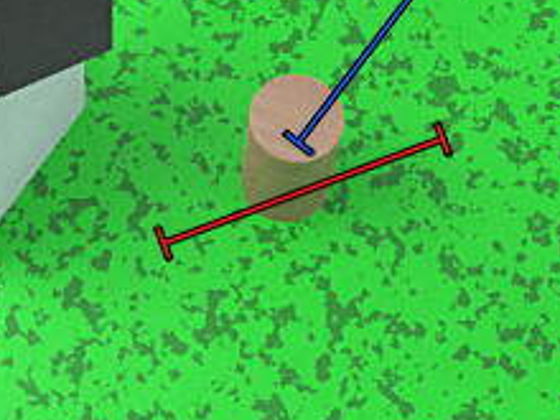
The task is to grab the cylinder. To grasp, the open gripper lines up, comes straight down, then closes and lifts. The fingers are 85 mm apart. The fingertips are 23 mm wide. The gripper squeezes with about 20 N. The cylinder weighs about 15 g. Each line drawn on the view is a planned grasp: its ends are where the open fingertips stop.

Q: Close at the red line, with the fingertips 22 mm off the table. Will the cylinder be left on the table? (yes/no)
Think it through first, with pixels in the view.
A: Open fingertips: (163, 243) and (442, 138)
Way in: clear.
The fingers overlap it by 25 mm from their tips.
Width at the pads: 25 mm
Once gripped, the pads press on it head-on.
Weight: about 15 g
Center of mass: (290, 150), 8 mm horizontally from the middle of where it's gripped
The pads can hold that.
Answer: no
